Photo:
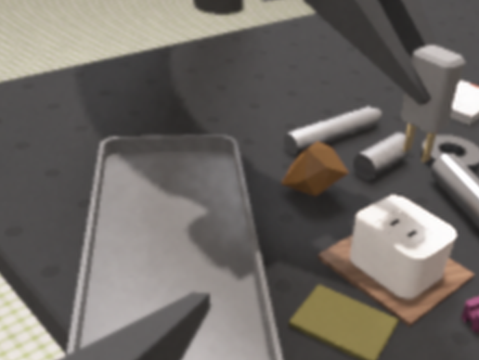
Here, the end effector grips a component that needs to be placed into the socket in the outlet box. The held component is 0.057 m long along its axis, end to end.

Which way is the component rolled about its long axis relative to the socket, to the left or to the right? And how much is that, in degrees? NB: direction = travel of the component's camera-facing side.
Hard to tell from this view: somewhere between 11° left and 23° right. A closer look or another angle would help.

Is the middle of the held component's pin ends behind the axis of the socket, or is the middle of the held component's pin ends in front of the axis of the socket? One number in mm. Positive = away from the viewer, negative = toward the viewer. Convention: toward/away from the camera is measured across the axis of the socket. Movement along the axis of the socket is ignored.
13.4

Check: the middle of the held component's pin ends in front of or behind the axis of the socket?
behind

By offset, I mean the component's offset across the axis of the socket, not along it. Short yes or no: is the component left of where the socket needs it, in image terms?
Yes

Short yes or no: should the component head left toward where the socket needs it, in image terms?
No

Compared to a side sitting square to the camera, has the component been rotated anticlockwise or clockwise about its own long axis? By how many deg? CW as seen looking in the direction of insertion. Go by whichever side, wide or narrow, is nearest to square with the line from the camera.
Can't tell exactly from this view: probably between 42° clockwise and 7° clockwise. I'd look again from closer, or from another side.
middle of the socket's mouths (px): [403, 228]
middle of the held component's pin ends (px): [415, 155]
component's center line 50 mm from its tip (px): [437, 66]
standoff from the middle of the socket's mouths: 39.1 mm
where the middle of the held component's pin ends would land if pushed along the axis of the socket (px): [402, 213]
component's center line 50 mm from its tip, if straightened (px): [437, 66]
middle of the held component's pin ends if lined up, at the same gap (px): [417, 168]
